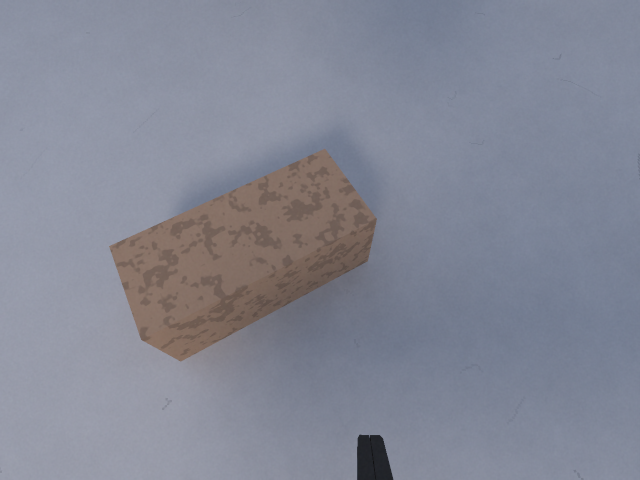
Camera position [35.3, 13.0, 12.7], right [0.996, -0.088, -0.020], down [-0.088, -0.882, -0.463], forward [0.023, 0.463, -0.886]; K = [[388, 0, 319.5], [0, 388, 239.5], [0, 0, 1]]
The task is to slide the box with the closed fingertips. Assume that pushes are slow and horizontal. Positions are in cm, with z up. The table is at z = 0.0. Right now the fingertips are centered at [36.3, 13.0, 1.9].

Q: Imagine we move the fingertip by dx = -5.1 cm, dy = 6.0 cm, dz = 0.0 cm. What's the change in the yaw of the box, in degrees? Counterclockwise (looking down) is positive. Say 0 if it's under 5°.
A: -40
